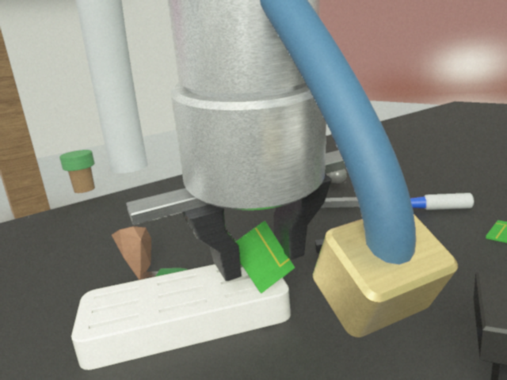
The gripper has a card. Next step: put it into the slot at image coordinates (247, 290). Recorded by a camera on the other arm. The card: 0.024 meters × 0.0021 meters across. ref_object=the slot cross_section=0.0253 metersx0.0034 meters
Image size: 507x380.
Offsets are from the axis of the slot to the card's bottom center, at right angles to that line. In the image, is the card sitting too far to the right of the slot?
Yes
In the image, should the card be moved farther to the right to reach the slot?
No
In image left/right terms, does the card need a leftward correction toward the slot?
Yes
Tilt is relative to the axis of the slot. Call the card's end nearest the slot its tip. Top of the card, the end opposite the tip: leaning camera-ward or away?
Away
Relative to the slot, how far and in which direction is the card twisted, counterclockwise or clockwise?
It's twisted 9° counterclockwise.
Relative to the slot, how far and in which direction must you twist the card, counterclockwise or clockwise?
Twist it 9° clockwise.
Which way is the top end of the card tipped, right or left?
It's tipped left.
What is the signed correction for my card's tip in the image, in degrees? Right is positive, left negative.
-26°
